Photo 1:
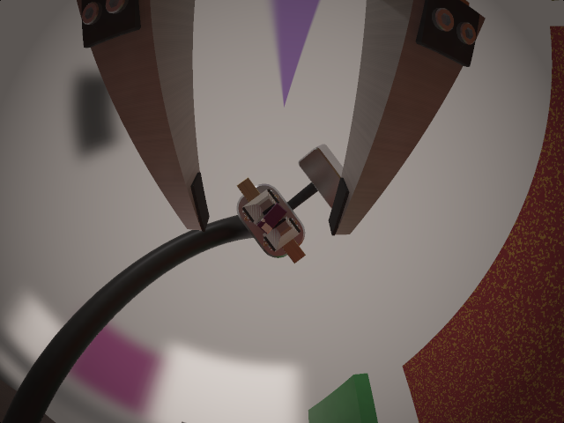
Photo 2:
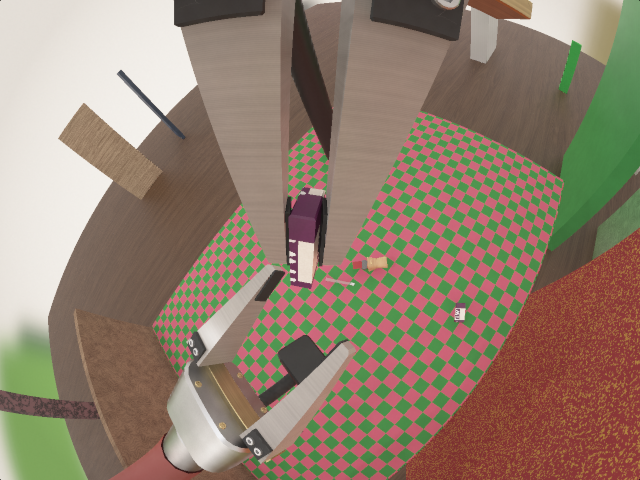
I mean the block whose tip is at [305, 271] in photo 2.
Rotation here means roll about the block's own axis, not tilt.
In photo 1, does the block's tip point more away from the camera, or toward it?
Toward

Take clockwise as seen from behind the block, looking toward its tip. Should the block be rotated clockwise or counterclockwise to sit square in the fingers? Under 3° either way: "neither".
Counterclockwise

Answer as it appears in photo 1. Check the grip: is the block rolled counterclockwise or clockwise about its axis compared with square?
Counterclockwise
